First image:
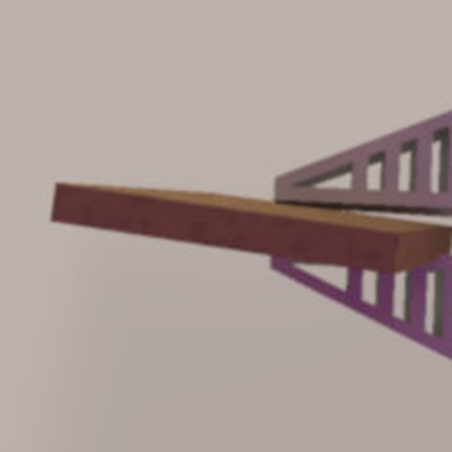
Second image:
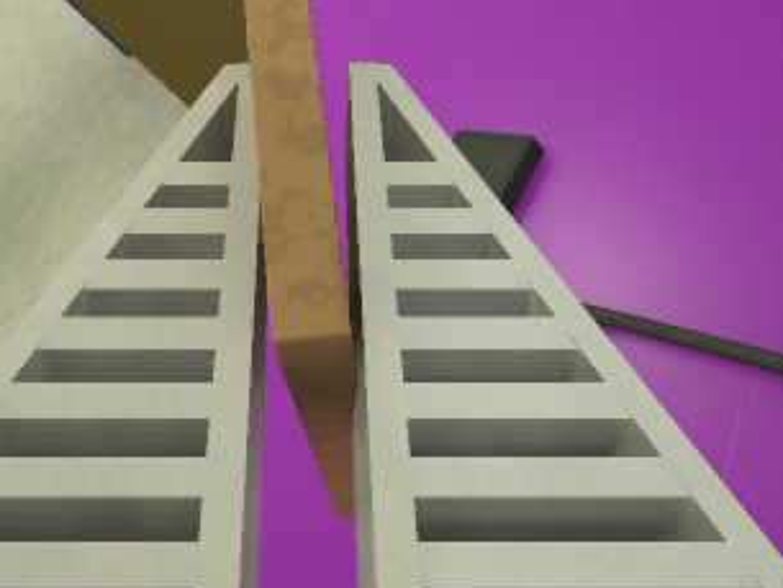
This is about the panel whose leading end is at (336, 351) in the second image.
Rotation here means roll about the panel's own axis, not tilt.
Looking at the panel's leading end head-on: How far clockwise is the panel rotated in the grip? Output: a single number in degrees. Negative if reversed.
6

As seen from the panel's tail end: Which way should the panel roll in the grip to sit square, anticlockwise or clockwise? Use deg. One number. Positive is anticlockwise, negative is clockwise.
-6

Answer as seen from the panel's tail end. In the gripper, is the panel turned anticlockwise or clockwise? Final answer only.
Anticlockwise
